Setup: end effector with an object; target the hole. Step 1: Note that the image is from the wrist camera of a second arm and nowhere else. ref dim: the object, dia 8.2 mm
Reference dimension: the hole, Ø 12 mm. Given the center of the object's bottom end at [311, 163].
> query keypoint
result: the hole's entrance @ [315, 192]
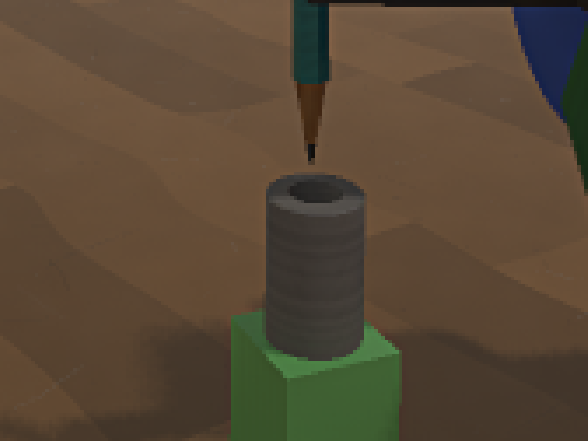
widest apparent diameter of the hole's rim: 55 px
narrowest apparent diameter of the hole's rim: 22 px
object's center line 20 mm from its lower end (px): [311, 73]
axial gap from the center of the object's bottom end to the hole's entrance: 6 mm
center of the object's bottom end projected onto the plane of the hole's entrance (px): [310, 191]
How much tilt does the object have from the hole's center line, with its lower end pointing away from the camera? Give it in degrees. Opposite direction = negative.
-3
